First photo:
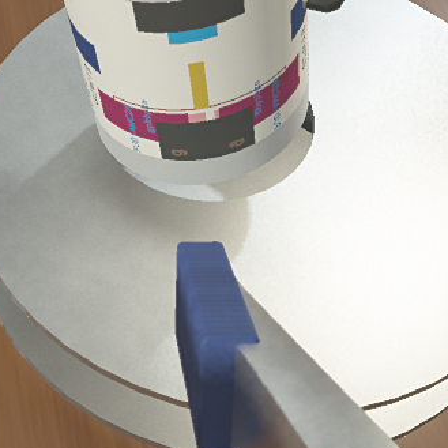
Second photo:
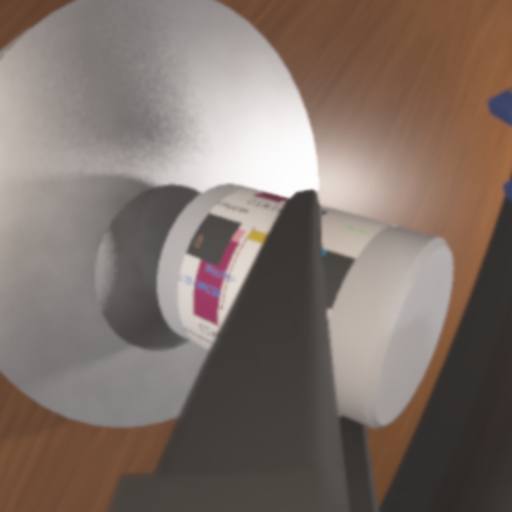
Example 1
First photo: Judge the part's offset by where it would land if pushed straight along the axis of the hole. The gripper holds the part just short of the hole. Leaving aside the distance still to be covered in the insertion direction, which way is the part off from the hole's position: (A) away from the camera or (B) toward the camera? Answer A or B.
B

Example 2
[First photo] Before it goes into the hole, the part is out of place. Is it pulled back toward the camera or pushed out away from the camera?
Pulled back

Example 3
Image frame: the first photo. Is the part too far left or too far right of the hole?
left

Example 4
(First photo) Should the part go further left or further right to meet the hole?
right

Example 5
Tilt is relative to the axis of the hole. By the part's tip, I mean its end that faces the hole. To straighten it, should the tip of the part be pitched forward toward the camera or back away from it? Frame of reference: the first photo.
The tip should be pitched forward toward the camera.

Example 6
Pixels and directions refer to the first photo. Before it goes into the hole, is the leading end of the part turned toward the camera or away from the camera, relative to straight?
away

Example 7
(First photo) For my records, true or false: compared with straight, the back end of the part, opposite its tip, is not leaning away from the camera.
True

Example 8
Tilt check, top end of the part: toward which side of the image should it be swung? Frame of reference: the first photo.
Right
